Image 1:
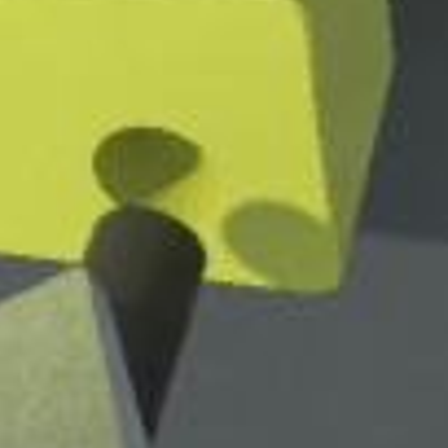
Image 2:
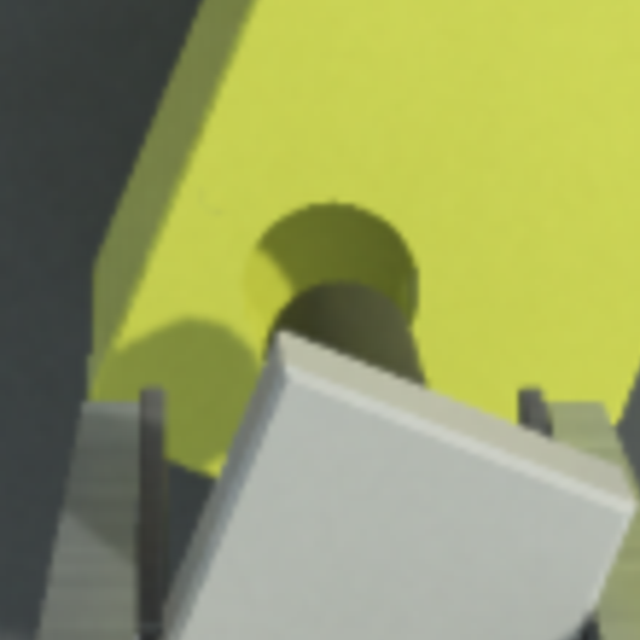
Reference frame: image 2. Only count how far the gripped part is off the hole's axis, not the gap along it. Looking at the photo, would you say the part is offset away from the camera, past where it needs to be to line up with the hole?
Yes
